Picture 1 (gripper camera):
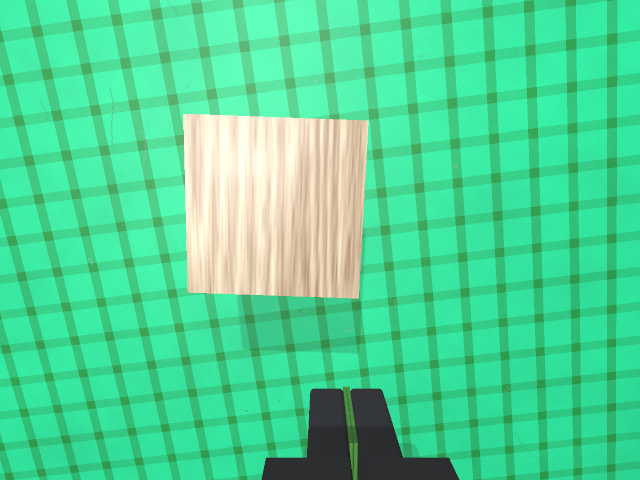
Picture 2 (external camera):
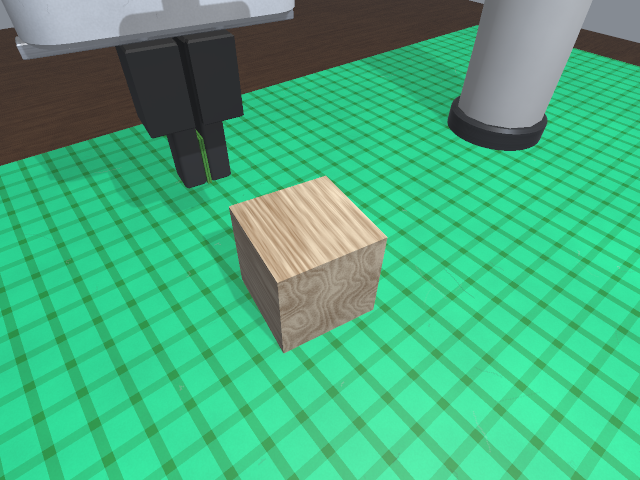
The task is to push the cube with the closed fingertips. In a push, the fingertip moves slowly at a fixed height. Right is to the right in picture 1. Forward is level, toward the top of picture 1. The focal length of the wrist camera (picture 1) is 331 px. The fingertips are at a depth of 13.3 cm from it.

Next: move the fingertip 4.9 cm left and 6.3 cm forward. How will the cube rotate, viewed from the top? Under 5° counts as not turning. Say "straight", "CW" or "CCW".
CW
